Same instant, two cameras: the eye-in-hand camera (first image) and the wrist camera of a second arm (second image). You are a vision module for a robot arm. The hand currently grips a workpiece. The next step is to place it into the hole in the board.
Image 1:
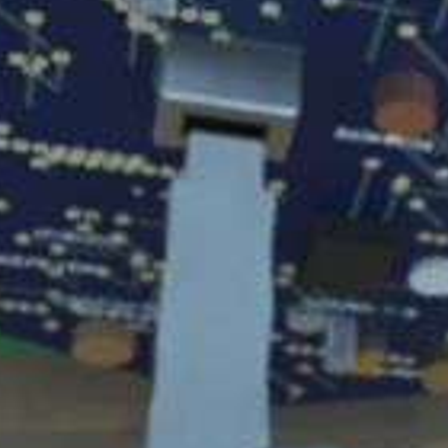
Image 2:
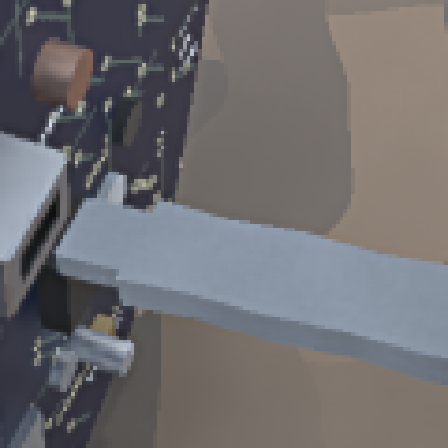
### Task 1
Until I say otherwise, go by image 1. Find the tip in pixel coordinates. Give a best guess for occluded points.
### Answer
(225, 146)
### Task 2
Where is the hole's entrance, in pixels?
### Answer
(224, 130)
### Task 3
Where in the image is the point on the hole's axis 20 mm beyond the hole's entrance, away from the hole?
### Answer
(208, 332)
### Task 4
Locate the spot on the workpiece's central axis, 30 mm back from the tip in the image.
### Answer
(206, 445)
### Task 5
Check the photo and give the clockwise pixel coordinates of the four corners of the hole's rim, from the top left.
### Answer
(185, 114), (267, 125), (262, 146), (181, 135)
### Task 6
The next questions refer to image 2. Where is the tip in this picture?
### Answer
(72, 235)
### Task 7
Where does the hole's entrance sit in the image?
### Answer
(40, 237)
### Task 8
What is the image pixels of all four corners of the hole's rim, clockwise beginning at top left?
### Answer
(57, 192), (59, 216), (23, 281), (21, 257)
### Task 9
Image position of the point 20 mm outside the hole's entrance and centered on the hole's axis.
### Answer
(278, 316)
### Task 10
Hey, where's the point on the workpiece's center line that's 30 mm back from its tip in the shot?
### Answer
(443, 323)
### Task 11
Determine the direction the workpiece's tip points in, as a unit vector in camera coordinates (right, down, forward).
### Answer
[-0.90, -0.18, 0.40]
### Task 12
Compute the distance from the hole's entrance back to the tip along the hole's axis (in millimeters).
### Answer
3 mm
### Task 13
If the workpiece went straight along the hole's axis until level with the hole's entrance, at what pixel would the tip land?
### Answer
(39, 224)
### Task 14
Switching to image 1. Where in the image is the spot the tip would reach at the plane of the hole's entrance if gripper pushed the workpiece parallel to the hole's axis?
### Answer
(227, 119)
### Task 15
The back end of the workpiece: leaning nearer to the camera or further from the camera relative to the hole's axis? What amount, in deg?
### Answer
nearer, 8.3°
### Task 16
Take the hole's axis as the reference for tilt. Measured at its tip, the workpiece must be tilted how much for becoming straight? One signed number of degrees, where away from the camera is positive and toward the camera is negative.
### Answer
-8.3°
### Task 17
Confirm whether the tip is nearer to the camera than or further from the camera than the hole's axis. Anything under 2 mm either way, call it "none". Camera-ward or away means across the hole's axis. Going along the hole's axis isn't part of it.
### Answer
none
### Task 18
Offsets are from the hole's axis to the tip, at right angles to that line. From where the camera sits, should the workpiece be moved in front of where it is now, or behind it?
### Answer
behind
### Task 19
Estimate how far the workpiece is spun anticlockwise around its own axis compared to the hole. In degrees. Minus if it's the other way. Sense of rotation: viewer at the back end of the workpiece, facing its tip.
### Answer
-1.1
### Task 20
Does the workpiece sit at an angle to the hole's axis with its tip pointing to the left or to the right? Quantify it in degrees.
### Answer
left, 0.6°
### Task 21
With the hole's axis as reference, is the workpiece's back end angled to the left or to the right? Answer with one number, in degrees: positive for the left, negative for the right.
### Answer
-0.6
